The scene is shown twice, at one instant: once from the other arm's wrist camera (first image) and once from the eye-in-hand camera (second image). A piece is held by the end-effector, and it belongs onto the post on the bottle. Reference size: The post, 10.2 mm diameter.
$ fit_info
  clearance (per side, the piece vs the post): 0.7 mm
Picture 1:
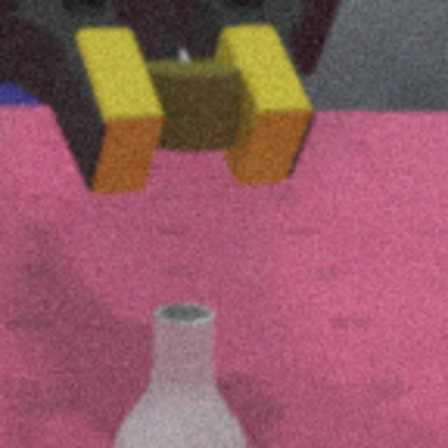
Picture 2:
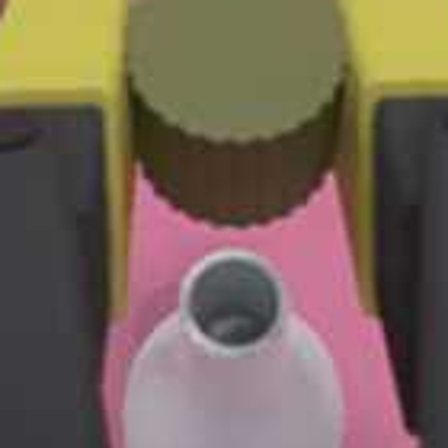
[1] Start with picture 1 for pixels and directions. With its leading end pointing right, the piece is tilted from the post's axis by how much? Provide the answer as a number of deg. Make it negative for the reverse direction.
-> 0

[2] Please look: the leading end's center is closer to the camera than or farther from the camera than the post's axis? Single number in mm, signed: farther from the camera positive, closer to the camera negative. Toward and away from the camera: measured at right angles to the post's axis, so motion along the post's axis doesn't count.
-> 0.0

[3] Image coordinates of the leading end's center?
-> (189, 141)

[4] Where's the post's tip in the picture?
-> (184, 312)

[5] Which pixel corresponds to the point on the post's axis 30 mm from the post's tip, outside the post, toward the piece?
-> (189, 140)

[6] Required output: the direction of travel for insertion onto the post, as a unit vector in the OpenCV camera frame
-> [-0.03, 0.95, 0.30]

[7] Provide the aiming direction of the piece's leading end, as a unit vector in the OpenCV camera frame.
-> [-0.03, 0.95, 0.30]

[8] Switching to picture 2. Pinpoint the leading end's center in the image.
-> (234, 131)

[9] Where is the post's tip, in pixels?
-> (234, 301)

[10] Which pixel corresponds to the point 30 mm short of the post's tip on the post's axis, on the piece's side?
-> (234, 130)

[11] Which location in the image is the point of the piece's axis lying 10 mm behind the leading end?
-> (235, 58)

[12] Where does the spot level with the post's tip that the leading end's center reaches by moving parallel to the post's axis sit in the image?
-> (234, 301)

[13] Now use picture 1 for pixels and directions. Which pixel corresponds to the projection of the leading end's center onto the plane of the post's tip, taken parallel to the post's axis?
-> (184, 312)
